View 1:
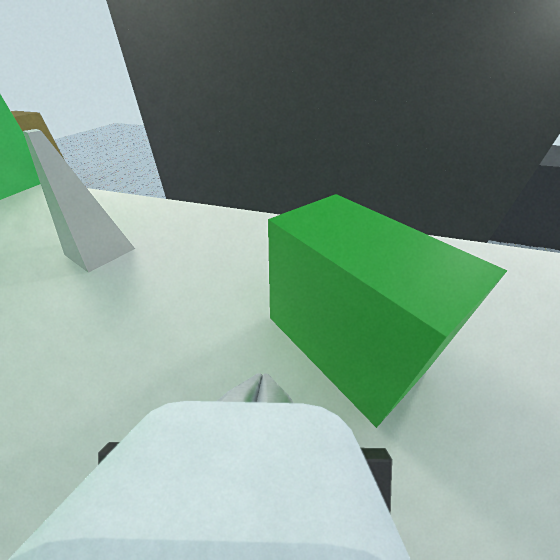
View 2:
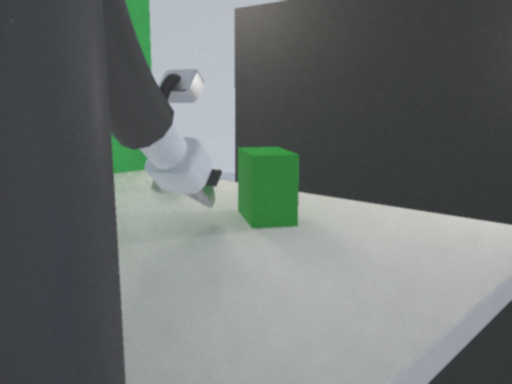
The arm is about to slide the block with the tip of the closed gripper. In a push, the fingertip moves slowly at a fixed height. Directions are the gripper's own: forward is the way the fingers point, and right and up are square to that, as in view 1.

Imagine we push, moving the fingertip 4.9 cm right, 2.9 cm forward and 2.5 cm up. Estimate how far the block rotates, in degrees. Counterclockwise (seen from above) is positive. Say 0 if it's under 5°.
0

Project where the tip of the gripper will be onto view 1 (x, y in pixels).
(333, 334)

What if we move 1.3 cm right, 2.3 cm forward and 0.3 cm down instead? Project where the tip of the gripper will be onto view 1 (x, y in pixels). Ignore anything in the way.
(283, 374)
